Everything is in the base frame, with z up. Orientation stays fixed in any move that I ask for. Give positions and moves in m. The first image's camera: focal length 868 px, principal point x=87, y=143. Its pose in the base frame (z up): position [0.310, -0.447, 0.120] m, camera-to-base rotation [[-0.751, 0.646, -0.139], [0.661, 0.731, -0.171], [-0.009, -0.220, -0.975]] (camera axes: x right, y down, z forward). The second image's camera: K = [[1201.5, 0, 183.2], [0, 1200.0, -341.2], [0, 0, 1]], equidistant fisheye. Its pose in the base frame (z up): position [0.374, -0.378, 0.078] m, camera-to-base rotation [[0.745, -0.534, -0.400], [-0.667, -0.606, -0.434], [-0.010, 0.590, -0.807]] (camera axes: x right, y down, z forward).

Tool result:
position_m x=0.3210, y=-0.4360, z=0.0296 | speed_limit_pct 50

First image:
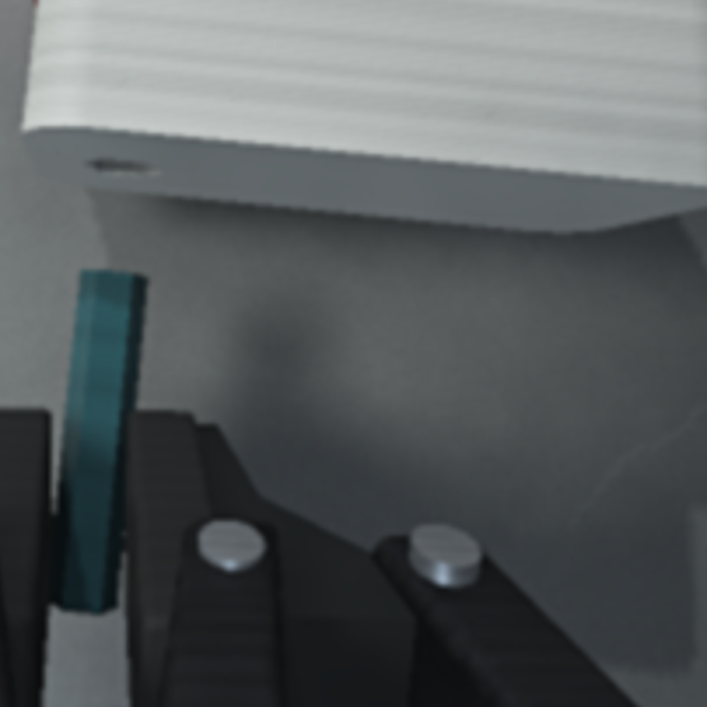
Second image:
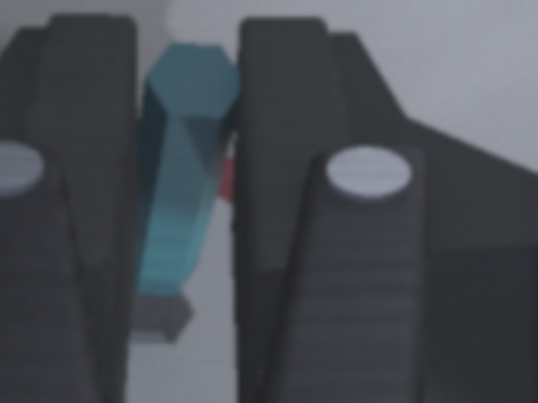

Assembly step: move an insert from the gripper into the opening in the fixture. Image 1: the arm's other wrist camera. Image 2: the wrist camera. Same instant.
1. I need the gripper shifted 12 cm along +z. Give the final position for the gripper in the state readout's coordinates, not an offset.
x=0.3210, y=-0.4360, z=0.1496
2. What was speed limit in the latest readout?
50%
